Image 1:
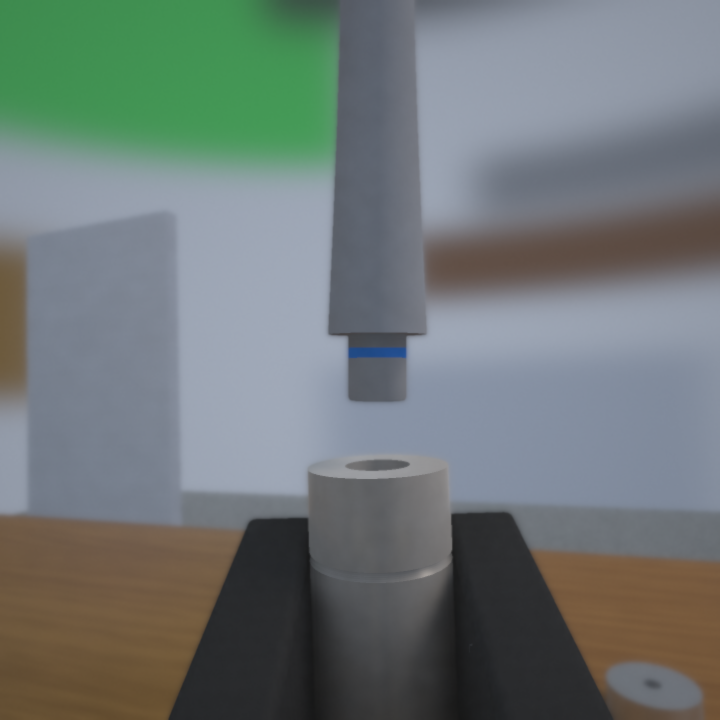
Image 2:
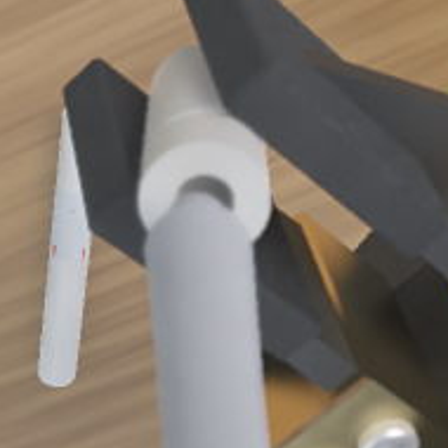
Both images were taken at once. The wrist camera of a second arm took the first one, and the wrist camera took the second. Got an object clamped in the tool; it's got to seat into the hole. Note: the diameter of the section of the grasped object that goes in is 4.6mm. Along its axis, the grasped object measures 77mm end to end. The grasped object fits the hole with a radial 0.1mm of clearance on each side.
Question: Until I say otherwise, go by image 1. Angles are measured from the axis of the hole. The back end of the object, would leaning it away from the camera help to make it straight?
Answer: Yes

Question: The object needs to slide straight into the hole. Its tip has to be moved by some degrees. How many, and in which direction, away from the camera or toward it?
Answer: 2 degrees, toward the camera.

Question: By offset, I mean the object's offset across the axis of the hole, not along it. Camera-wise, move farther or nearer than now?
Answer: Nearer

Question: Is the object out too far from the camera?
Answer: Yes

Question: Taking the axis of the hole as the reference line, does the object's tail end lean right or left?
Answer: right
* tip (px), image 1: (377, 400)
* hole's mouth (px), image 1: (377, 464)
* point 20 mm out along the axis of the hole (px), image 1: (368, 198)
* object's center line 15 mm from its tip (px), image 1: (377, 204)
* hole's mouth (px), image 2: (204, 201)
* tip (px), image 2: (195, 218)
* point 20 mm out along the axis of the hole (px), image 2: (205, 337)
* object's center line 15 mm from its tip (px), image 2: (204, 322)
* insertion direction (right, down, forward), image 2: [0.01, -0.43, 0.90]
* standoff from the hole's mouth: 4.7 mm
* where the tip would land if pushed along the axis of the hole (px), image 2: (196, 191)
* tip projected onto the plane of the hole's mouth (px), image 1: (379, 462)

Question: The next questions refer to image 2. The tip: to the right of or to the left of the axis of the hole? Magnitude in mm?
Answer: 0.7 mm left

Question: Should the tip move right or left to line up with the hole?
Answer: right
